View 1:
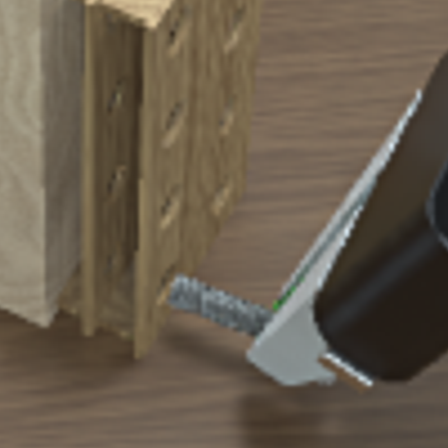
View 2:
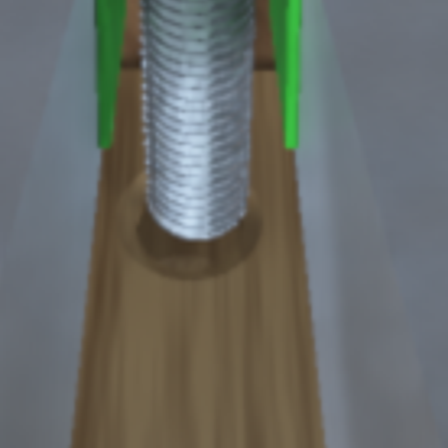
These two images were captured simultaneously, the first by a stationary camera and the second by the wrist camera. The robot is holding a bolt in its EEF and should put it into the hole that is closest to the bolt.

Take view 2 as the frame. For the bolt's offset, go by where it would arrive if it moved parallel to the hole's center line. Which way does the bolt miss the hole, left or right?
right
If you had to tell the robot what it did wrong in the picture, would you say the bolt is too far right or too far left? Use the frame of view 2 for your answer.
I'd say it's too far right.
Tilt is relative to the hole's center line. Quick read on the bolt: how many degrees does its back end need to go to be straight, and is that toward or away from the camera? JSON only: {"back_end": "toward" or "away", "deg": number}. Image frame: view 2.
{"back_end": "away", "deg": 2}
